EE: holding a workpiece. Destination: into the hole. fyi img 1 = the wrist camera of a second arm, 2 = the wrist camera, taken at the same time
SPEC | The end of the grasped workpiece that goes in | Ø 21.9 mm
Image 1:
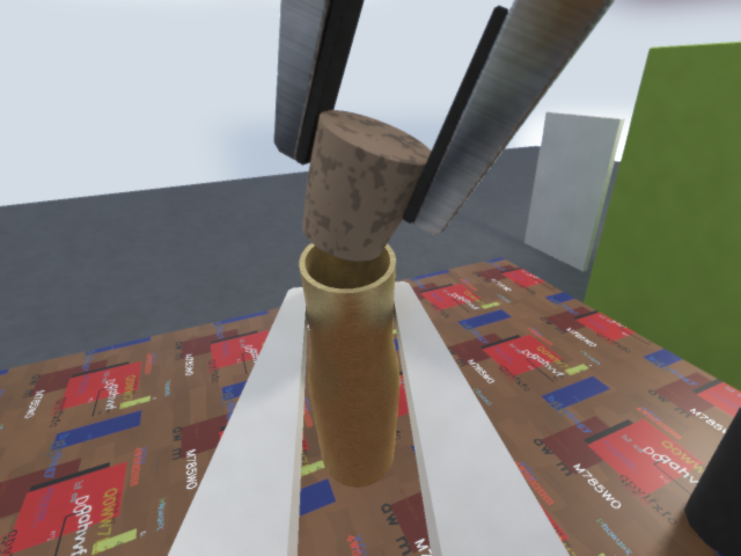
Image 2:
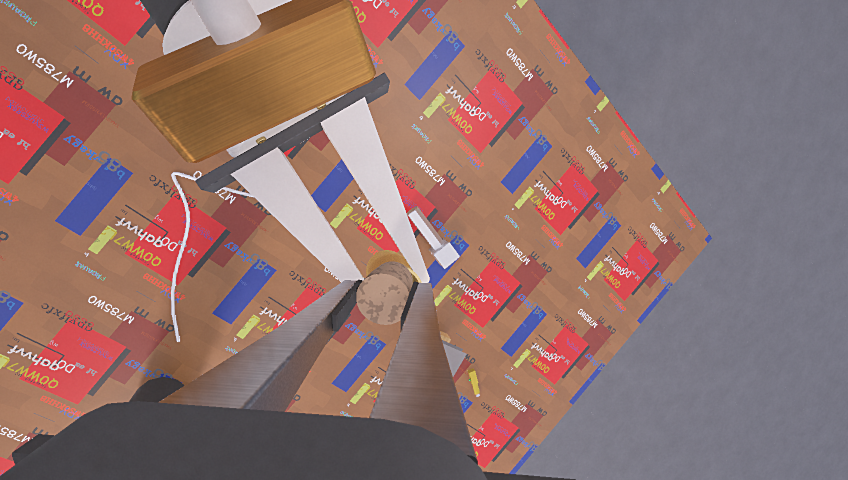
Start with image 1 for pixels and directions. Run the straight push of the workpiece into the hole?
Not yet. Swing the workpiece's tail end 20° left and 4° towards the camera, pivoting on its leading end. Move the workpiece 1 mm right and 8 mm away from the camera. Then guide it straight in.
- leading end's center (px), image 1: (343, 235)
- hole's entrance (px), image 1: (347, 259)
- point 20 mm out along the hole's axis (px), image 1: (343, 191)
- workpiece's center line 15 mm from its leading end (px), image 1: (365, 174)
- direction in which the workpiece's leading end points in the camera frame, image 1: [-0.33, 0.77, 0.55]
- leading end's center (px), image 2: (393, 279)
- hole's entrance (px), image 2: (398, 291)
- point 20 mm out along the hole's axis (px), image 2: (402, 297)
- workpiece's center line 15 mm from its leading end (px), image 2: (386, 292)
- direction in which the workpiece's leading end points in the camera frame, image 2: [0.11, -0.26, 0.96]
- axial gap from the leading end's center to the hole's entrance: 14 mm
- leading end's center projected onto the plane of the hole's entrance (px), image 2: (391, 276)
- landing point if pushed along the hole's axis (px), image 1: (346, 281)
